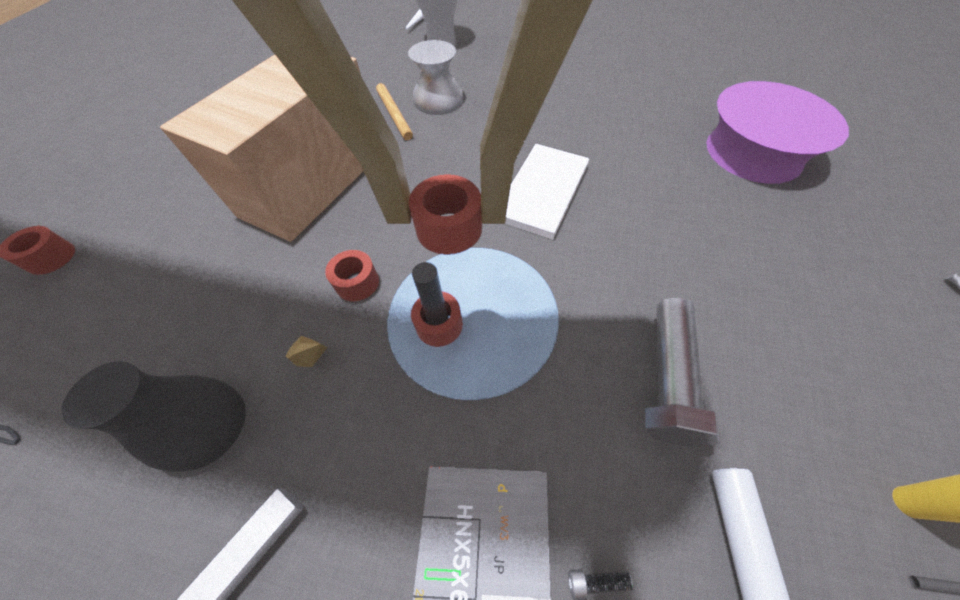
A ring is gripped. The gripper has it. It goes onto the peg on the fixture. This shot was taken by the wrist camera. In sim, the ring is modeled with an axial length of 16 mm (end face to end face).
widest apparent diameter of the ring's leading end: 66 px
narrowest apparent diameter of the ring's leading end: 50 px
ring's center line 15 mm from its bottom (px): (445, 201)
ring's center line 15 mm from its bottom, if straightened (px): (445, 201)
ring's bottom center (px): (449, 229)
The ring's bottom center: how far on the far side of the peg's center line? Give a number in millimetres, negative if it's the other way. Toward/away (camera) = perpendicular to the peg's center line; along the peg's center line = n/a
+1.9
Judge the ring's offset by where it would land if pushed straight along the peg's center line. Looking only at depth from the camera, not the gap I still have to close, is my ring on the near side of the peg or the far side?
It's on the far side.
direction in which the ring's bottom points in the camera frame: [-0.01, 0.52, 0.85]
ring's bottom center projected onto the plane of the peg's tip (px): (454, 262)
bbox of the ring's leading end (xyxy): [416, 205, 482, 255]
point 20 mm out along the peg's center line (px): (416, 243)
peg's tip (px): (424, 272)
